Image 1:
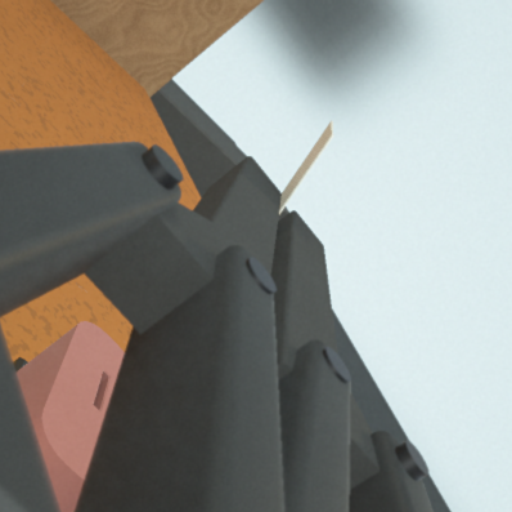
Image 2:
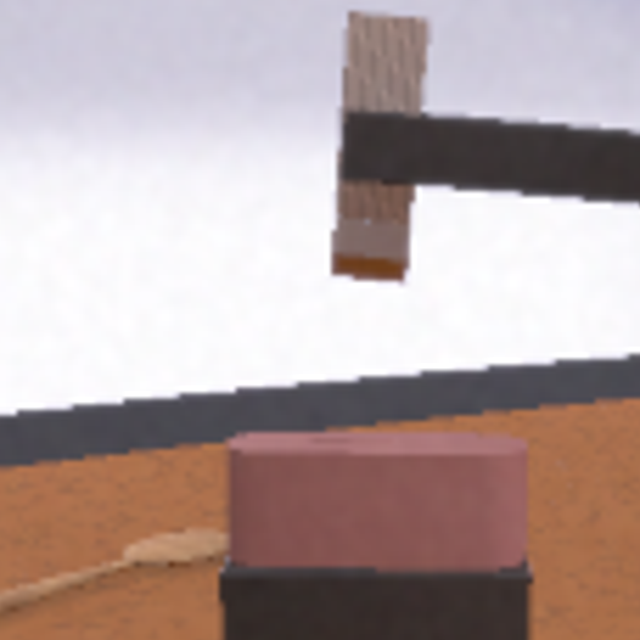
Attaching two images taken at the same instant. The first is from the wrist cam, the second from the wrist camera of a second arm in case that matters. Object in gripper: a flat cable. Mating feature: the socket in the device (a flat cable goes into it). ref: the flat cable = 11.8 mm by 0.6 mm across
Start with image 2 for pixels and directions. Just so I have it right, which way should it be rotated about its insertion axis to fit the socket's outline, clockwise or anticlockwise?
Anticlockwise

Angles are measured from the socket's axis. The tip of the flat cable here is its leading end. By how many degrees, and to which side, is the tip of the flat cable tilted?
3° to the left

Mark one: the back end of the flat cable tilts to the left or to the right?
right

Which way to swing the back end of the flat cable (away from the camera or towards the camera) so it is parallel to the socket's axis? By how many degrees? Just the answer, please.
away, 19 deg

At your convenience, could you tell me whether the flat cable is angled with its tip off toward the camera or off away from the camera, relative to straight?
Away

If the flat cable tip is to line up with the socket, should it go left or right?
left
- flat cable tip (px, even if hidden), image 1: [200, 319]
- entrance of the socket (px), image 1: [102, 389]
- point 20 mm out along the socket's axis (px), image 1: [181, 330]
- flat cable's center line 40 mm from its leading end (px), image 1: [324, 139]
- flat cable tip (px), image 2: [368, 280]
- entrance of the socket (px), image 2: [354, 441]
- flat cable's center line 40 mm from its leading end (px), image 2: [388, 29]
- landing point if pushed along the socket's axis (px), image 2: [366, 441]
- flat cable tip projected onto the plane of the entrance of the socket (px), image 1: [100, 394]
